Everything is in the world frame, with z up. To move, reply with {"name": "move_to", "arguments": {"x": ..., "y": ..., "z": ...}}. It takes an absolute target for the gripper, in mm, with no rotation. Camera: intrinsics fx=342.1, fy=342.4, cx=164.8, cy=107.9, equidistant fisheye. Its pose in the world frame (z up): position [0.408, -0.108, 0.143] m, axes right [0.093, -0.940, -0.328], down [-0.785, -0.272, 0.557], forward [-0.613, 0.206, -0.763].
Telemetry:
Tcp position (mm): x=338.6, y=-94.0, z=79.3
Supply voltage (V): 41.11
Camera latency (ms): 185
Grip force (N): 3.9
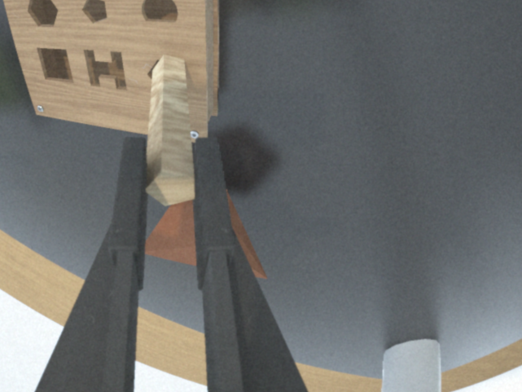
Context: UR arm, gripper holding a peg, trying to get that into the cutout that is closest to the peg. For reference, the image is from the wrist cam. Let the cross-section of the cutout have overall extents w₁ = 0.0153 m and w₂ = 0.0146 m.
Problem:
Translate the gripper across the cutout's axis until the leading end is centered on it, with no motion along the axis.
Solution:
{"name": "move_to", "arguments": {"x": 333.2, "y": -91.4, "z": 79.3}}

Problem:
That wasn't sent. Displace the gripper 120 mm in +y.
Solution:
{"name": "move_to", "arguments": {"x": 338.6, "y": 26.0, "z": 79.3}}
